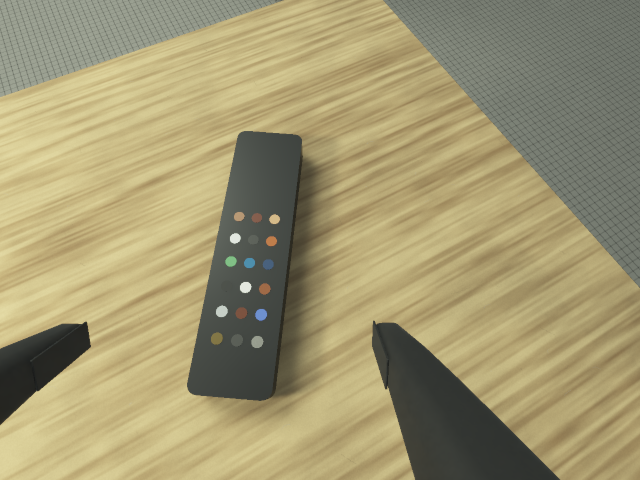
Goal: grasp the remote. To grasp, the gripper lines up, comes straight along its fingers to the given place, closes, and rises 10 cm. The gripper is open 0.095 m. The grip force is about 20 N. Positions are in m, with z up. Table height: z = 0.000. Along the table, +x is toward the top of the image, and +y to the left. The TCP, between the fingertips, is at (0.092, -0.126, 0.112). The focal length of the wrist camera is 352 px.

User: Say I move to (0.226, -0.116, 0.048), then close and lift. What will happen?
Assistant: The fingers miss it, and close on air.

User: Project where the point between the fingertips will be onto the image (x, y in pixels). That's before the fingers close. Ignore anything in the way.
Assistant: (258, 133)

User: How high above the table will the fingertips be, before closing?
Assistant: 0.048 m
